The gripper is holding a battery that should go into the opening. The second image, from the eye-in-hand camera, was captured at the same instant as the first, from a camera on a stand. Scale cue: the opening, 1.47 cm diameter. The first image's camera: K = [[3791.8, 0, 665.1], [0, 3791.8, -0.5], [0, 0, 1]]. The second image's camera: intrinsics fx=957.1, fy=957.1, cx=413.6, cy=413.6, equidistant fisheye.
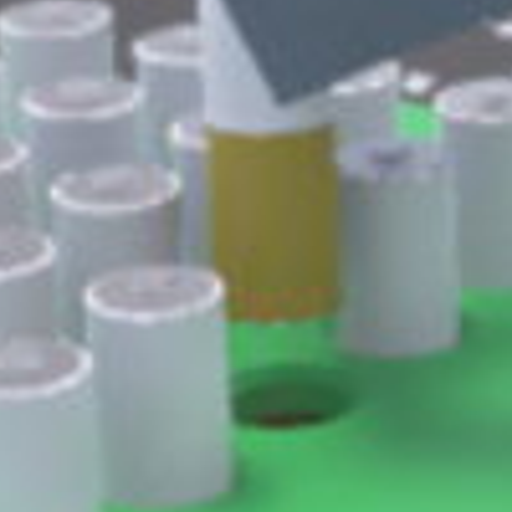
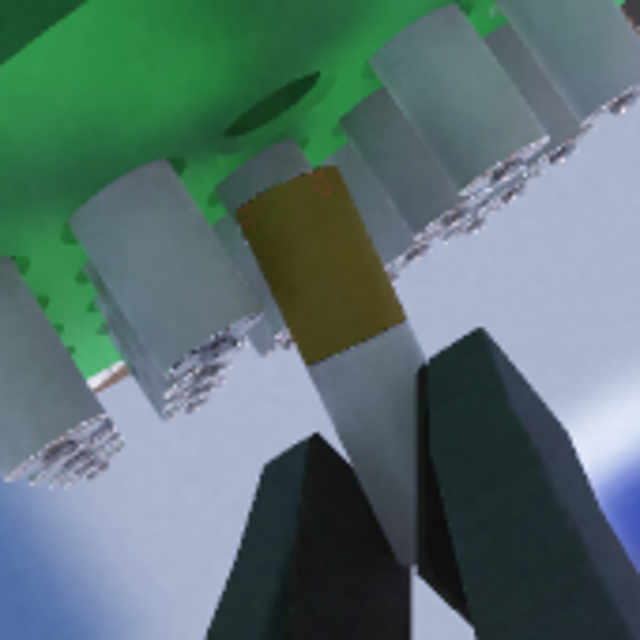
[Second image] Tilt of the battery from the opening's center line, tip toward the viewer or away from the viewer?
toward
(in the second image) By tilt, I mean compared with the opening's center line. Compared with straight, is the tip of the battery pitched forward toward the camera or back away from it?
The tip is pitched forward toward the camera.
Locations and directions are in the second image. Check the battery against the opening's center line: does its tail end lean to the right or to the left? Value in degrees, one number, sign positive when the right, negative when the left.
-9
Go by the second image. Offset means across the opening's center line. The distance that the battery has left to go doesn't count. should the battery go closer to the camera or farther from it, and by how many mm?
closer to the camera, 1.9 mm
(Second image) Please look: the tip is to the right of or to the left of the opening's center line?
left
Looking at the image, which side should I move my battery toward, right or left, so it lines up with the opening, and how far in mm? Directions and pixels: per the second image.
Right, 4.3 mm
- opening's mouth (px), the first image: [286, 395]
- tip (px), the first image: [278, 310]
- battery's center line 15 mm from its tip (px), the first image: [272, 178]
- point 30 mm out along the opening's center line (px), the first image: [273, 142]
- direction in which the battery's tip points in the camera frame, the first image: [0.02, 0.99, 0.16]
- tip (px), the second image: [285, 188]
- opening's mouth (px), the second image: [277, 113]
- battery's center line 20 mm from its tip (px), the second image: [351, 331]
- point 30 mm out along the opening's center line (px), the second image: [408, 311]
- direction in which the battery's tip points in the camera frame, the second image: [-0.42, -0.90, -0.12]
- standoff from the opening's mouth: 8.3 mm
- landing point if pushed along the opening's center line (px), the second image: [250, 135]
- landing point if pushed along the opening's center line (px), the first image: [281, 378]
